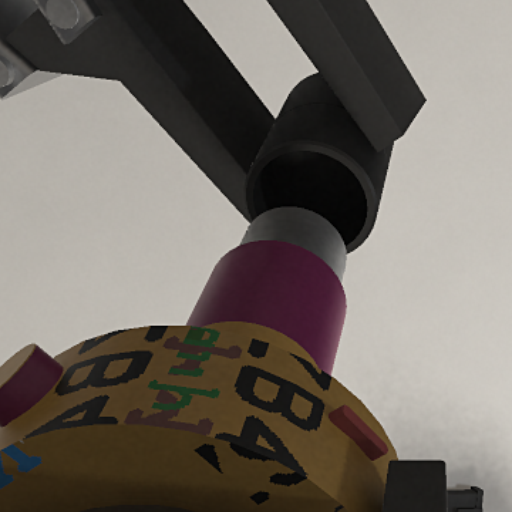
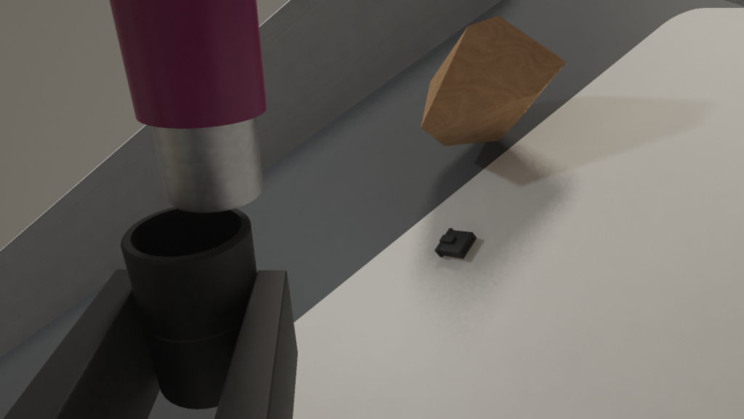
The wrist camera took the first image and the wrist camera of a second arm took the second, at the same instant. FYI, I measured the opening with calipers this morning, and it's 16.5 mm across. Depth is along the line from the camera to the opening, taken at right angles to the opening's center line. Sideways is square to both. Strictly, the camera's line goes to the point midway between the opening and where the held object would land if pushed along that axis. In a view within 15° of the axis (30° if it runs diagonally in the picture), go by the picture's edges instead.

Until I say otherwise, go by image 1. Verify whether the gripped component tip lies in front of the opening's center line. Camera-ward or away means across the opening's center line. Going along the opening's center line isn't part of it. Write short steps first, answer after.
Image 1: tip at [296, 250], opening at [310, 204]
Image 2: tip at [216, 192], opening at [187, 228]
Let g be the gap along the axis, d the offset away from image 1's camera, and s the offset to the right in image 1
s ≈ 0.4 mm
In image 1 it looks 7.0 mm out along the axis: 0.48 g + 0.87 d = 7.0
In image 2 it looks 4.8 mm out along the axis: 0.89 g + 0.05 d + 0.45 s = 4.8
Solving: g = 4.9 mm, d = 5.3 mm
So: no
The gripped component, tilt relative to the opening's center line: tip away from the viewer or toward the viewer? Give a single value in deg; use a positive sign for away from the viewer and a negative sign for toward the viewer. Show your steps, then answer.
If it were straight, the gripped component would be seen about 32° from end-on
It's seen about 32° from end-on
Its rear end leans 32 - 32 = 0°
So: 0
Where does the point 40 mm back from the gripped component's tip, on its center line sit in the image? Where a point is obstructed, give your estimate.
[228, 435]
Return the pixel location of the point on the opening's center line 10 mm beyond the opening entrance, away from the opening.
[298, 237]
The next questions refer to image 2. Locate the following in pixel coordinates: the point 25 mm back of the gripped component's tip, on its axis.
[190, 24]
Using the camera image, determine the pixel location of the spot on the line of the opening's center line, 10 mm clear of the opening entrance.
[176, 169]
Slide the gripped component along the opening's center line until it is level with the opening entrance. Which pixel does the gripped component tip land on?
[220, 219]
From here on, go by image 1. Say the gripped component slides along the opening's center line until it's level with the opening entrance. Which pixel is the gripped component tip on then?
[301, 234]
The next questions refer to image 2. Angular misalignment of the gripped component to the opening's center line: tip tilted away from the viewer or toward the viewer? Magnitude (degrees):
0 degrees
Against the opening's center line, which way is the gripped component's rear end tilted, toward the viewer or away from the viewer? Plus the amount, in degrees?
0 degrees
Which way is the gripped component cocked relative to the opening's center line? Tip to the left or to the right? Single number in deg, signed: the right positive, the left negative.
0
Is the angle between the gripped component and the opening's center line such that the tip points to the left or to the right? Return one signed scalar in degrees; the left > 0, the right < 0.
0
